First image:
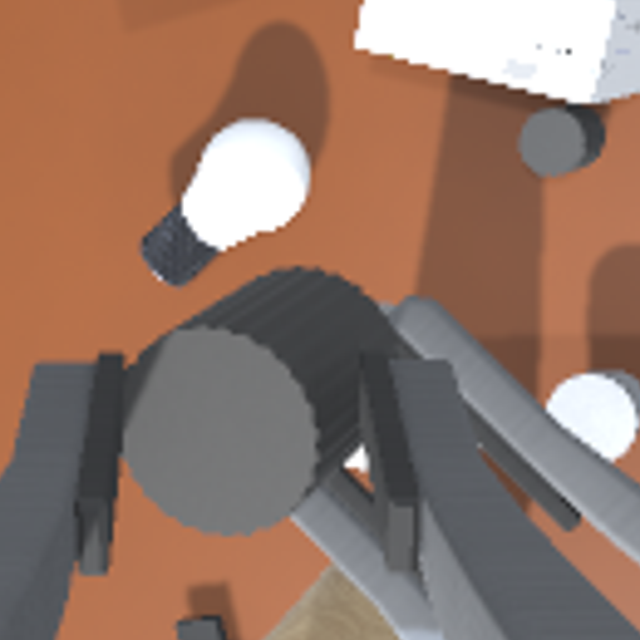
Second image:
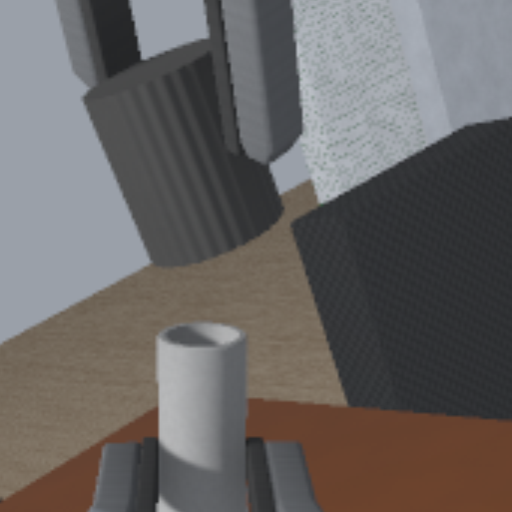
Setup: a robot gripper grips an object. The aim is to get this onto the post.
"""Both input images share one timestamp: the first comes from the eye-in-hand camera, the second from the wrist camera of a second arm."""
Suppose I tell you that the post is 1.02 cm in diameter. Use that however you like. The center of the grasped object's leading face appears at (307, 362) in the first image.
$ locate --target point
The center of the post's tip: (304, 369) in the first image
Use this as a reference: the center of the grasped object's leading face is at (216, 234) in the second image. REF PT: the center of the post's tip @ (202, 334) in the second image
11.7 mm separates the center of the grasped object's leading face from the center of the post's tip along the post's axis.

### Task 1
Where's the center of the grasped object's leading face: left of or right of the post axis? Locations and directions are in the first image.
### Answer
right

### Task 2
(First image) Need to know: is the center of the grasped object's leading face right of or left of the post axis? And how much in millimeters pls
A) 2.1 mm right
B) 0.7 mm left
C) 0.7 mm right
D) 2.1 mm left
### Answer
A

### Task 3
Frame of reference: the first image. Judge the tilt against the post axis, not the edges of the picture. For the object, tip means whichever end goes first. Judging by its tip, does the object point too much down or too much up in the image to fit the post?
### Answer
up

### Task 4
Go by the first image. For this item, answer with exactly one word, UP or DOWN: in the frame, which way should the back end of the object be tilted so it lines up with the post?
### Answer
UP

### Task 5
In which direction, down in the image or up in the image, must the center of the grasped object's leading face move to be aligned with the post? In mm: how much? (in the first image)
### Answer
0.0 mm

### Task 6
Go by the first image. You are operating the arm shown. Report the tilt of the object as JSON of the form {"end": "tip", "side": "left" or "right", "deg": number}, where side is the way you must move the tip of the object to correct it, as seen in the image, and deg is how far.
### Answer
{"end": "tip", "side": "left", "deg": 11.8}

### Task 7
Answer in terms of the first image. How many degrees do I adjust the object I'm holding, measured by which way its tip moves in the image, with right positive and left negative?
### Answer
-11.8°
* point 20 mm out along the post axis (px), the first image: (260, 358)
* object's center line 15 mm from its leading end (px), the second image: (164, 100)
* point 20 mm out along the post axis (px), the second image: (202, 153)
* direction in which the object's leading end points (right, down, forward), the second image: [0.37, 0.82, 0.44]
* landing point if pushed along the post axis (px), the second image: (216, 338)
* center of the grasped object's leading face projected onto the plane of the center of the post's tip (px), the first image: (329, 368)

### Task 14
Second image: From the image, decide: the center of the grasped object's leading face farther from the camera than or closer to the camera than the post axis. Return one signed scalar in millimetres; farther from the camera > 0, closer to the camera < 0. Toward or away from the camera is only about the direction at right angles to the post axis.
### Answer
-1.4

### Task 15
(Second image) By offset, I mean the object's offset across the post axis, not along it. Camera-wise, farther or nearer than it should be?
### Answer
Nearer

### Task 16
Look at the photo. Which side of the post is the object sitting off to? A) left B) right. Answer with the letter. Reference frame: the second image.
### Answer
B

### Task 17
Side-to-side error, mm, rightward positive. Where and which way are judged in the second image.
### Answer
1.6 mm
